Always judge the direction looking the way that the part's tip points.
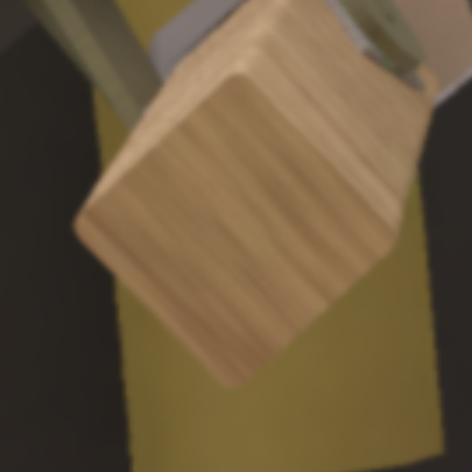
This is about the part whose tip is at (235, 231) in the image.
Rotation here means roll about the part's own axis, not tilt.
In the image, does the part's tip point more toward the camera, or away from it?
Toward
